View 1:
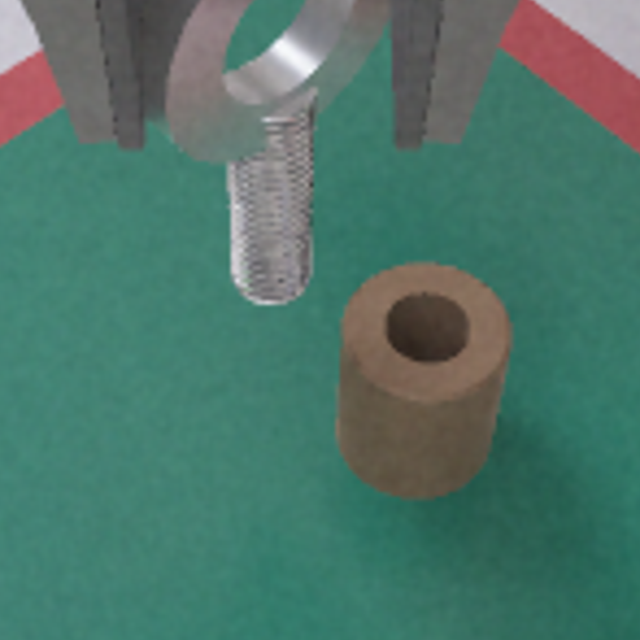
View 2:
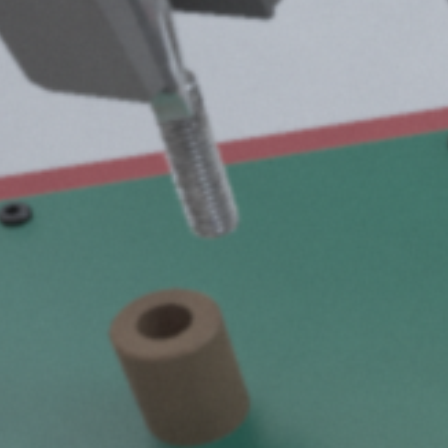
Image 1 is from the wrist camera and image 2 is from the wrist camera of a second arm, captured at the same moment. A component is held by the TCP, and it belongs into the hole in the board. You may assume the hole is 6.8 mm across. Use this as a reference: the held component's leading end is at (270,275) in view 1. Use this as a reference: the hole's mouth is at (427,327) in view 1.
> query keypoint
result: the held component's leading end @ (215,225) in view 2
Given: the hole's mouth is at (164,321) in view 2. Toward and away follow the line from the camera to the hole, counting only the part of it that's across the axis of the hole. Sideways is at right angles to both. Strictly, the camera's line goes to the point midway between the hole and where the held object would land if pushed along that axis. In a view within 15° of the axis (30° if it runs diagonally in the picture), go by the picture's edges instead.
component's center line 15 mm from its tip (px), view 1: (270,142)
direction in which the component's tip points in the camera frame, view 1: [0.00, 0.46, 0.89]
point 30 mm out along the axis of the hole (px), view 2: (84,109)
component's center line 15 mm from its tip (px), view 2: (182,121)
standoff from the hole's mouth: 6.4 mm
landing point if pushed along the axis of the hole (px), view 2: (228,265)
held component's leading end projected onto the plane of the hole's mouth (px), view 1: (270,325)
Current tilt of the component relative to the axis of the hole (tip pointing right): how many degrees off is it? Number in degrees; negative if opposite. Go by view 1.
0.0
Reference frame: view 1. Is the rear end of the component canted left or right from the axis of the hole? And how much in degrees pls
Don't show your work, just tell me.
0.0 degrees
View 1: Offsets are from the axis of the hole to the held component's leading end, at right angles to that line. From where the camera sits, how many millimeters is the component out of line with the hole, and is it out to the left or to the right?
12.2 mm, to the left
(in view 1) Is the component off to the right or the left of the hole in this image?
The left
